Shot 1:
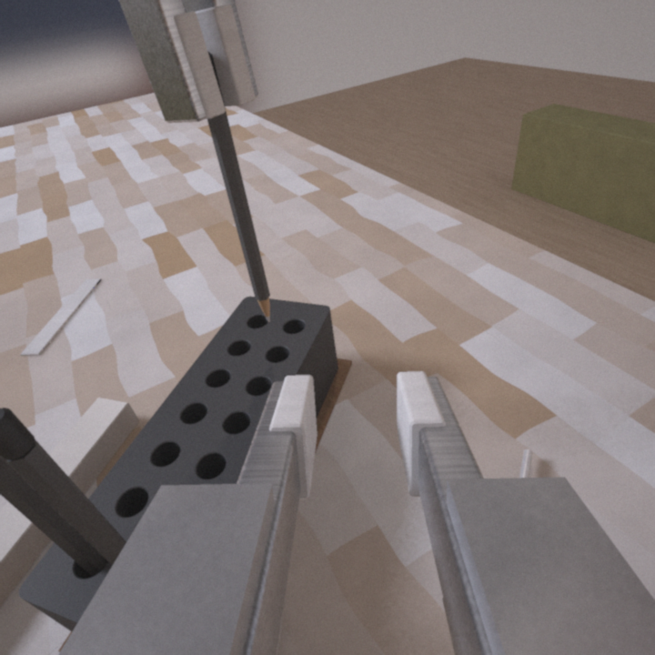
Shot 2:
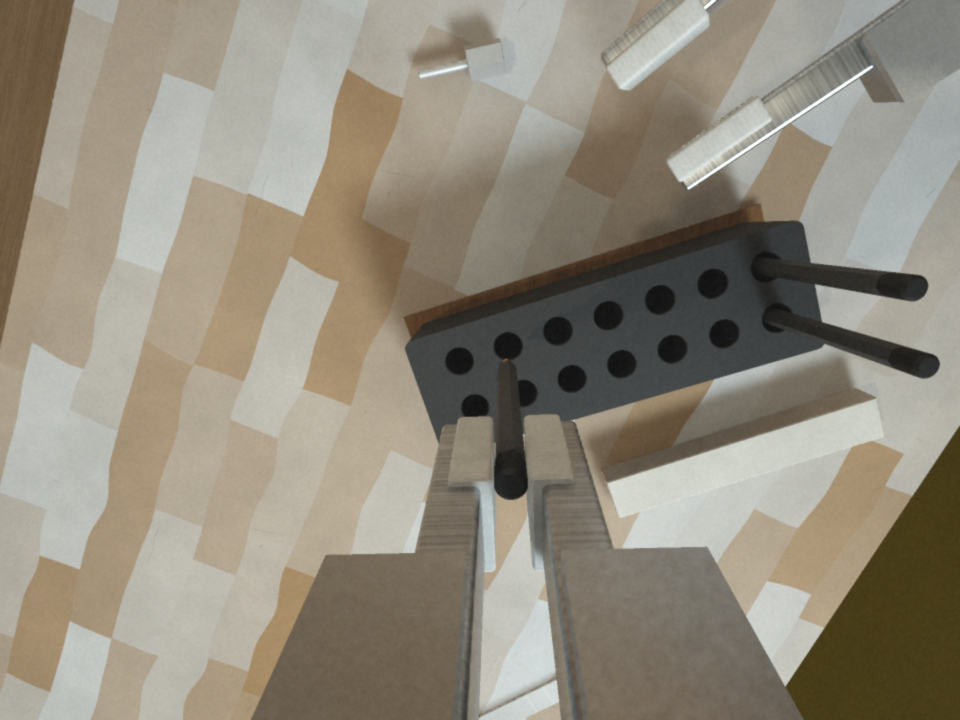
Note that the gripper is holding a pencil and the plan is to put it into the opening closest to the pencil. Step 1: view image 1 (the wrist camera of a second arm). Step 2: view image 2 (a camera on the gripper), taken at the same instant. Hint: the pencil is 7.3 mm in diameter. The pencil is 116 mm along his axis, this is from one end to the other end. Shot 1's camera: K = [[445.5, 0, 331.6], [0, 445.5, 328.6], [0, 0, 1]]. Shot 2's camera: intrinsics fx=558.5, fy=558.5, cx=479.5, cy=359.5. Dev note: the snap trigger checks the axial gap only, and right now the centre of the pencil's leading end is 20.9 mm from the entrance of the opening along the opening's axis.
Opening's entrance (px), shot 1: (277, 353)
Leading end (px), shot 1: (269, 321)
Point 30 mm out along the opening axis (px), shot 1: (266, 308)
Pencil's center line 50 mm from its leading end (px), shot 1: (246, 231)
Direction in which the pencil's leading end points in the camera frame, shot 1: [0.11, 0.76, 0.64]
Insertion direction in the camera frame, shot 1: [0.11, 0.76, 0.64]
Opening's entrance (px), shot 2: (507, 346)
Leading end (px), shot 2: (506, 359)
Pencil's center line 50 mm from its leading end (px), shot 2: (507, 394)
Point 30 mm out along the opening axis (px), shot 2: (508, 361)
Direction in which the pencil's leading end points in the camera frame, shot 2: [0.04, -0.23, 0.97]
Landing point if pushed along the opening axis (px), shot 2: (506, 348)
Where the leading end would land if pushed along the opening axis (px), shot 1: (276, 352)
